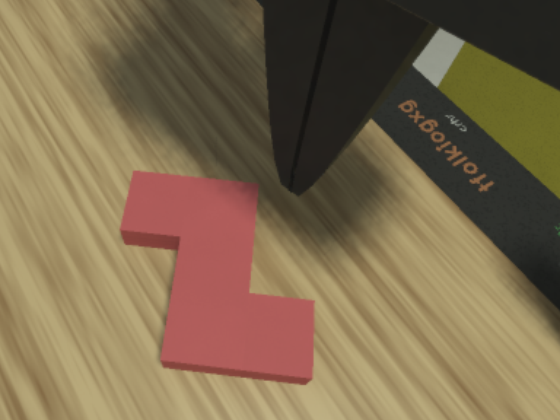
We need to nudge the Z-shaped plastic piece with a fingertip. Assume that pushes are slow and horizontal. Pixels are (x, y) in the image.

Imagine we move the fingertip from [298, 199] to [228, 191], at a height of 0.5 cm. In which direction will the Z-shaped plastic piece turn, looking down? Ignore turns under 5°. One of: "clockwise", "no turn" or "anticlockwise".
anticlockwise

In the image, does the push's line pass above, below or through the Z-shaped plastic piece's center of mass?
Above it

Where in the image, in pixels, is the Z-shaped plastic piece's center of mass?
[213, 270]

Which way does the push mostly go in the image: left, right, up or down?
left
